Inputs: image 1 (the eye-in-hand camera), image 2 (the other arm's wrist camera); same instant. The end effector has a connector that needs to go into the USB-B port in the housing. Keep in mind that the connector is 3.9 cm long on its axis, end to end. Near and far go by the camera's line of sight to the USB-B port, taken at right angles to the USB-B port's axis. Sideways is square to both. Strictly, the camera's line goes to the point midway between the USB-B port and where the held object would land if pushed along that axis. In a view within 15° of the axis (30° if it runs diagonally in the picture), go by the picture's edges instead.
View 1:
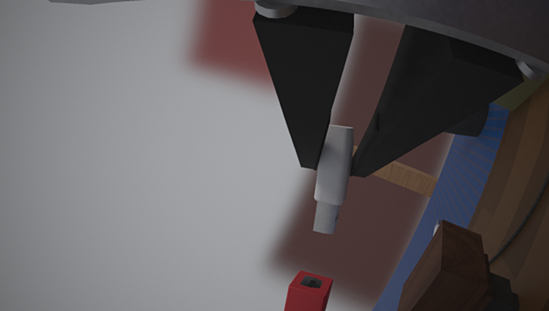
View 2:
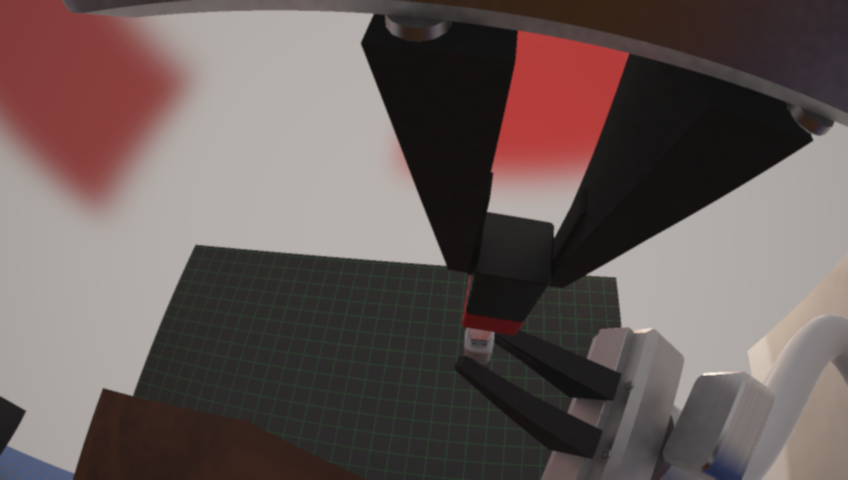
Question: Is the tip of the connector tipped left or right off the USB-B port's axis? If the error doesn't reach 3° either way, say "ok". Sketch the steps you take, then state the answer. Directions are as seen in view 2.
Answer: Tip at (480, 329)
30 mm back along its center line: (477, 349)
If it were straight, that would be at (472, 349)
The difference has a component of 5.2 px right
At about 2.5 px/mm, that's 5.2 / 2.5 = 2.1 mm
Its back end leans asin(2.1 / 30) = 4° that way, so its tip points left
=> left

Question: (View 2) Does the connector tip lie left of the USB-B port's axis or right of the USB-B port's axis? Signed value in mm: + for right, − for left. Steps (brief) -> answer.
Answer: Tip at (480, 329), USB-B port at (492, 306)
Gap along the axis ≈ 23.1 mm
Pushed straight in, it lands at (489, 308)
Its miss has a component of 2.0 px left
Scale that way ≈ 3.44 px/mm
Offset = 2.0 / 3.44 = 0.6 mm
=> -0.6

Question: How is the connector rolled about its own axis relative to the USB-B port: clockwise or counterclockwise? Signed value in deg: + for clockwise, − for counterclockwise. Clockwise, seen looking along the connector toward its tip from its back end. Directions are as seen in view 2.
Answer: 3
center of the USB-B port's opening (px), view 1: (312, 282)
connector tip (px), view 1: (325, 229)
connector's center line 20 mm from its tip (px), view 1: (333, 178)
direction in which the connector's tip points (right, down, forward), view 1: [-0.10, 0.98, 0.18]
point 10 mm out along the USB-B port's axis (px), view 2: (487, 316)
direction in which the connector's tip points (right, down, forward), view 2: [-0.08, -0.44, -0.89]
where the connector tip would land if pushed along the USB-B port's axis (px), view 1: (314, 281)

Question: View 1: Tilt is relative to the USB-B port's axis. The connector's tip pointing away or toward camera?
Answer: away
